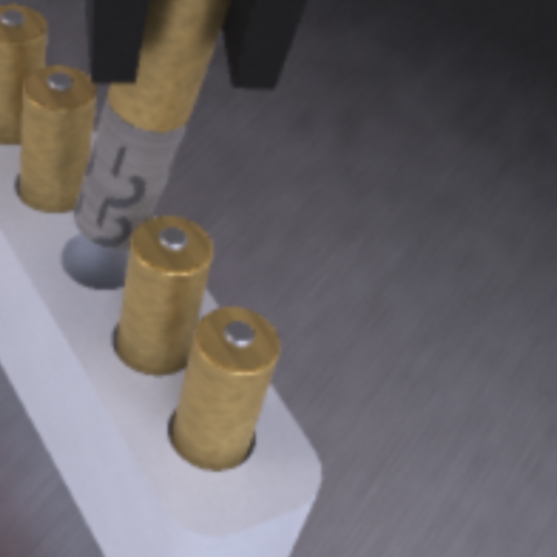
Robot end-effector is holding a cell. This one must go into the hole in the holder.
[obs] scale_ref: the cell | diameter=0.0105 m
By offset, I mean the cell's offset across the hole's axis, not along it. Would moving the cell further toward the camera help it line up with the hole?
No

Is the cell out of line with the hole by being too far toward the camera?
Yes

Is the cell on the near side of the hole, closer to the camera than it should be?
Yes

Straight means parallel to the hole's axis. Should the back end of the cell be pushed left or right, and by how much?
Left, 8°

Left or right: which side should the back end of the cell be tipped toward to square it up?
Left

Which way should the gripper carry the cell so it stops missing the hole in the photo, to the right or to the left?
It should carry it to the left.

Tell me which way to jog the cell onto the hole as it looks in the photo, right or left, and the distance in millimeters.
Left, 0.7 millimeters

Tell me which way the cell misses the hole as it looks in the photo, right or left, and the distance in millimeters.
Right, 0.7 millimeters
